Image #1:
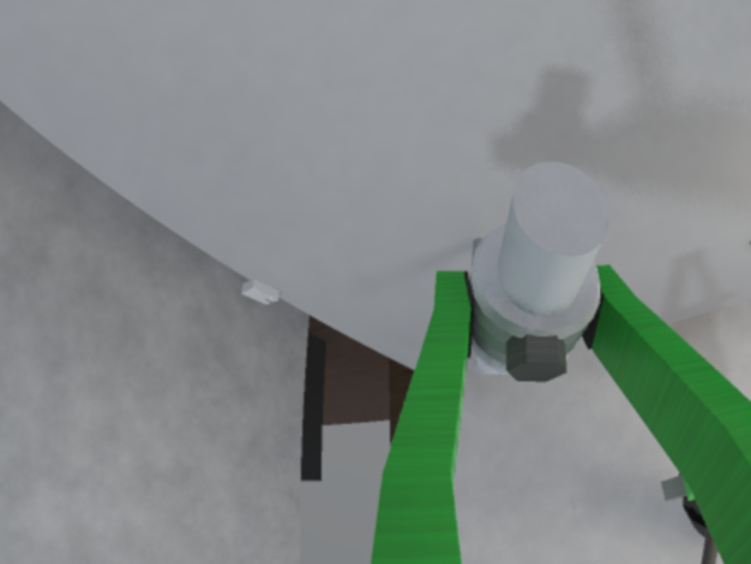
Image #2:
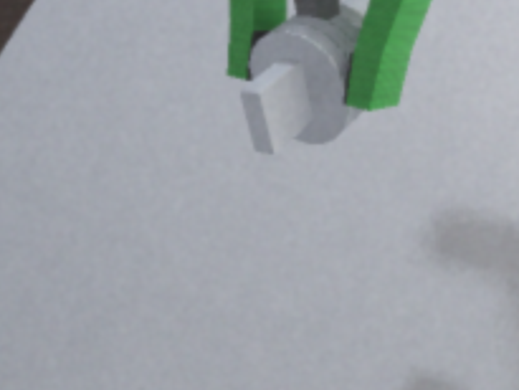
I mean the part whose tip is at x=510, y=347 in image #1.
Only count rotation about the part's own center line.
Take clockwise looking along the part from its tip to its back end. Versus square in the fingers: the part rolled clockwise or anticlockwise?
anticlockwise
